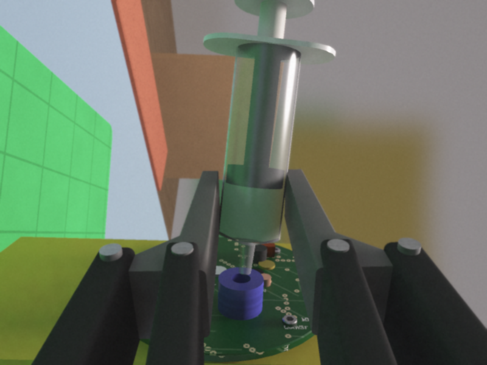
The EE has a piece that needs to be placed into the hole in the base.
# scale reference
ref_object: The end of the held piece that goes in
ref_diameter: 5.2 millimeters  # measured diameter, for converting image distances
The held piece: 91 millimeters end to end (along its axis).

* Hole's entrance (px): (241, 278)
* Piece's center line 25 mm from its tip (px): (252, 201)
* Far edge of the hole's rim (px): (241, 273)
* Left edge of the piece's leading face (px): (238, 272)
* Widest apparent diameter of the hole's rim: 19 px
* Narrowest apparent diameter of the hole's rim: 10 px
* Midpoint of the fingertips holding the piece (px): (252, 194)
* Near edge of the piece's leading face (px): (244, 274)
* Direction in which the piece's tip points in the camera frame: [-0.11, 0.99, 0.09]
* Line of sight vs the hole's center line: 60°
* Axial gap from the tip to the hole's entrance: 2.9 mm
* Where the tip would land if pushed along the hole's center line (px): (244, 280)

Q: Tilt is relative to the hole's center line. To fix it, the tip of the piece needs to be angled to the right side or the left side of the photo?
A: It needs to be angled to the right side.

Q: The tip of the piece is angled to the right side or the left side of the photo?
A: It is angled to the left side.

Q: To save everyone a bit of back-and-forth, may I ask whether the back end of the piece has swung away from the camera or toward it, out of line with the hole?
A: Away

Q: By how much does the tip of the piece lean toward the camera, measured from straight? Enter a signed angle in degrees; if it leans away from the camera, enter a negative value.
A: 11°

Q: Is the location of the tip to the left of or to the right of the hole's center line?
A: Right

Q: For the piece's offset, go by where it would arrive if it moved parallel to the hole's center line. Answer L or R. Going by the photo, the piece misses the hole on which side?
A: R
